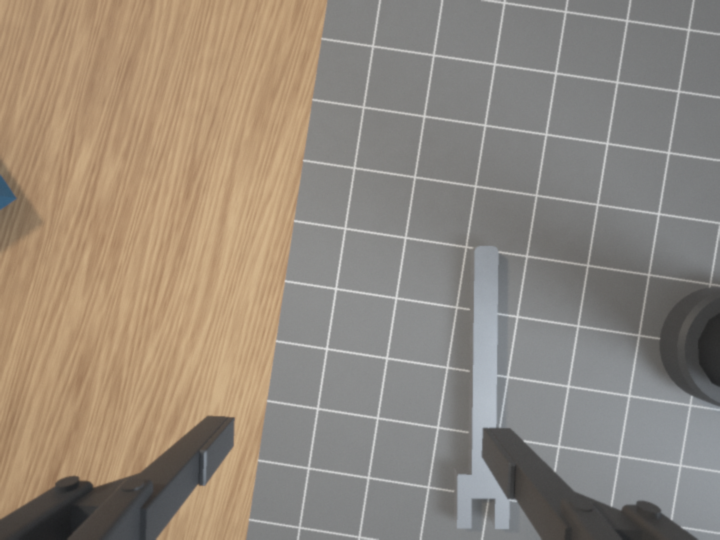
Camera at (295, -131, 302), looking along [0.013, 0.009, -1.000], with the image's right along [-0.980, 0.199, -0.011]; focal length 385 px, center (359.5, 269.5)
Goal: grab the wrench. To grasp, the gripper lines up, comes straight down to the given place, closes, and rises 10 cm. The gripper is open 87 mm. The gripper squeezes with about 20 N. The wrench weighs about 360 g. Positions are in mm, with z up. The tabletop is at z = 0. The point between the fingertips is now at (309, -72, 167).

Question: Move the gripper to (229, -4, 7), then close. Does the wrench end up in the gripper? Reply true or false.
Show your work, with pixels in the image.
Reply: Open fingertips: (423, 408) and (537, 413)
Their height above the table: 7 mm
Way in: clear.
The fingers overlap it by 3 mm from their tips.
Width at the pads: 17 mm
Once gripped, the pads press on it head-on.
Weight: about 360 g
Center of mass: (482, 398), 9 mm horizontally from the middle of where it's gripped
The pads can hold that.
Answer: true

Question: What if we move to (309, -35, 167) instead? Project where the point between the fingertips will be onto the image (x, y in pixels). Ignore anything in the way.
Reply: (378, 538)

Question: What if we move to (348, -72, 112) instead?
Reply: (281, 402)

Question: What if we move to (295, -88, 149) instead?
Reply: (385, 370)

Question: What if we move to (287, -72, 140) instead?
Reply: (410, 397)

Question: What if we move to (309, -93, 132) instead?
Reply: (349, 354)

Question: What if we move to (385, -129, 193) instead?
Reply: (53, 334)

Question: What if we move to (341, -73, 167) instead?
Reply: (267, 451)

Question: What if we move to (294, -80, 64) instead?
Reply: (382, 345)
